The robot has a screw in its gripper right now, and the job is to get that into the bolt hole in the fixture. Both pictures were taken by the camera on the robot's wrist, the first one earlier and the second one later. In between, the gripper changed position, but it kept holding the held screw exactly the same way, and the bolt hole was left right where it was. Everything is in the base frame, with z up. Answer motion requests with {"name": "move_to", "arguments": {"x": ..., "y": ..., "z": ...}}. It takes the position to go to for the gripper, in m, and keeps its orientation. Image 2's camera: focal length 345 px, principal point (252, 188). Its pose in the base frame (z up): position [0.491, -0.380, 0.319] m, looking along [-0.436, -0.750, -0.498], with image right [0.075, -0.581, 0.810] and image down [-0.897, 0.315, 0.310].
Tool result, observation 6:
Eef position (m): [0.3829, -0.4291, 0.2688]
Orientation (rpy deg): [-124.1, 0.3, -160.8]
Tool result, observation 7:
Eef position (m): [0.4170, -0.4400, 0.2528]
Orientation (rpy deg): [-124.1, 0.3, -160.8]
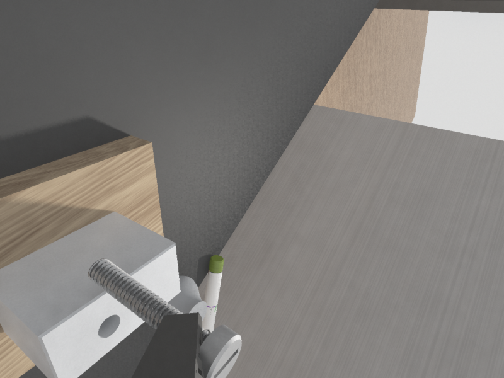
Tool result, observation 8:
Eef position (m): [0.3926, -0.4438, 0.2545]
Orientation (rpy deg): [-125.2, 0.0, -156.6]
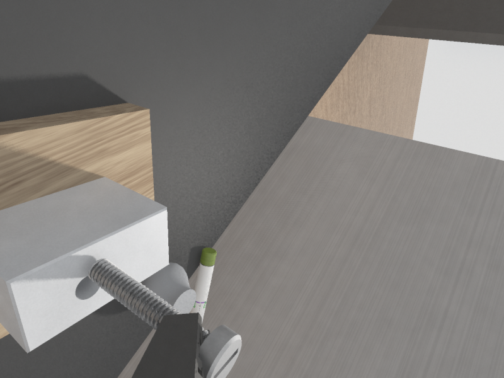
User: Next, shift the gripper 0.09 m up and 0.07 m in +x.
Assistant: {"name": "move_to", "arguments": {"x": 0.4626, "y": -0.4438, "z": 0.3445}}
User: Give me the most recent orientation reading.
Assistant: [-125.2, 0.0, -156.6]
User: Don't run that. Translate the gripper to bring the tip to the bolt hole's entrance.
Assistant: {"name": "move_to", "arguments": {"x": 0.3844, "y": -0.4398, "z": 0.2522}}
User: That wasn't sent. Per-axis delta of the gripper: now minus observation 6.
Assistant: [0.0097, -0.0147, -0.0143]
